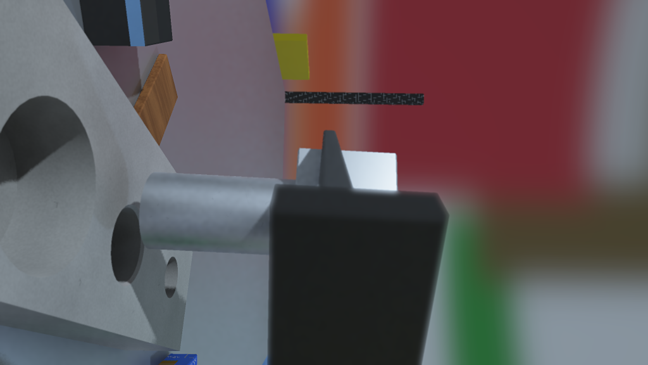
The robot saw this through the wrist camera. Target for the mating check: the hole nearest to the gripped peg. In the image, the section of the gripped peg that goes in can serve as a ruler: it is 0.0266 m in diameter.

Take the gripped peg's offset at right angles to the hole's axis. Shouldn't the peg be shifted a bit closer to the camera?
No
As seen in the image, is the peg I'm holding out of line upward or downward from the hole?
upward
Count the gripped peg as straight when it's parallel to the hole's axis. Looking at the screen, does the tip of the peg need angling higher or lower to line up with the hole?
Lower
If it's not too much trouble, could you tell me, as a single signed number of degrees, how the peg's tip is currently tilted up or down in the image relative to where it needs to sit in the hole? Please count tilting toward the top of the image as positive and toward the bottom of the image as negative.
+2.2°
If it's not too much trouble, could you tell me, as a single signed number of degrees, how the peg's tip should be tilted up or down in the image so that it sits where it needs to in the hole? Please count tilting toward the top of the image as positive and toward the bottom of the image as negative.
-2.2°
